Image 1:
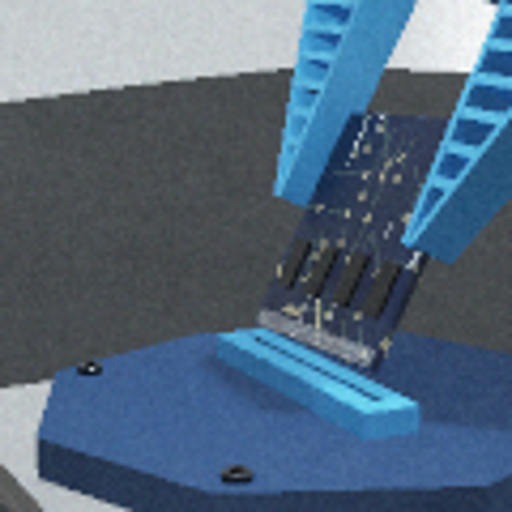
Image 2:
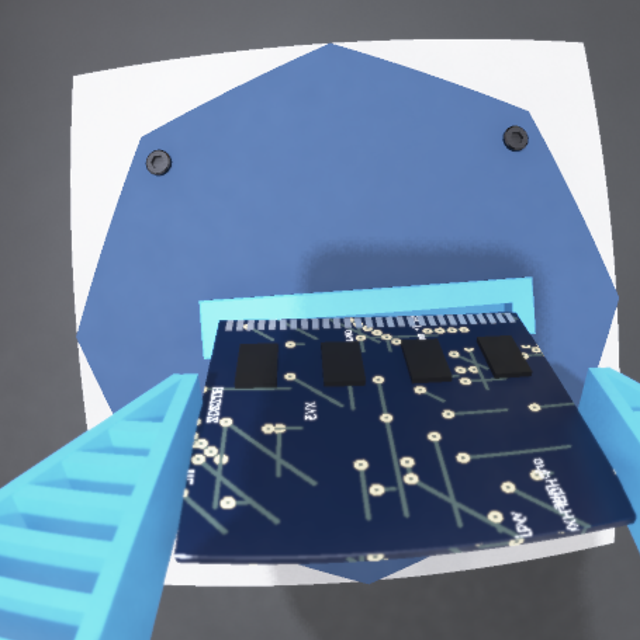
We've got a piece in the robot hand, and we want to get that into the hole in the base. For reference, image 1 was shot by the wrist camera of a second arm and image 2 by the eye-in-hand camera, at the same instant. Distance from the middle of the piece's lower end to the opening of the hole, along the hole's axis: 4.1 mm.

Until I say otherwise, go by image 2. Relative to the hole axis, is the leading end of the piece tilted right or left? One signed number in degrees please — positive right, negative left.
-4
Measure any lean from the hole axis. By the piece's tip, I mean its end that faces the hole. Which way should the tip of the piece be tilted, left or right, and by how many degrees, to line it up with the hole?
Right, 4 degrees
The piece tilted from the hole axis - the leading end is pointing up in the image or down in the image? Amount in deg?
up, 28°
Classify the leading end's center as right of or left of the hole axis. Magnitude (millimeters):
0.0 mm
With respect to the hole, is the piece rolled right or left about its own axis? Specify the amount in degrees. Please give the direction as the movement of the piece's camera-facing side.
right, 4°
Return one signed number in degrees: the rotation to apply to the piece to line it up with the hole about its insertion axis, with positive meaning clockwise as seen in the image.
-4
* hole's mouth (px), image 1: x=309, y=365
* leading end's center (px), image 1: x=309, y=346
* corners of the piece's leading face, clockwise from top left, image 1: x=254, y=324, x=367, y=369, x=374, y=373, x=260, y=326
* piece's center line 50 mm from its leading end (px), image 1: x=407, y=131
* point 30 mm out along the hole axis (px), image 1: x=310, y=223
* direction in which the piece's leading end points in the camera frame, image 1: [-0.41, 0.91, 0.05]
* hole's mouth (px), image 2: x=370, y=318
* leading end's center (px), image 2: x=372, y=319
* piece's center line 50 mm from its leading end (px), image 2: x=420, y=530
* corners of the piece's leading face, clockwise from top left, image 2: x=223, y=319, x=511, y=311, x=510, y=318, x=224, y=326
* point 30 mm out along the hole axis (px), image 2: x=383, y=329
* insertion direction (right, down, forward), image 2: [-0.01, 0.01, 1.00]
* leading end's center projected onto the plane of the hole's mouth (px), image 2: x=370, y=318
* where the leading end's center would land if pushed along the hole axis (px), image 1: x=309, y=365
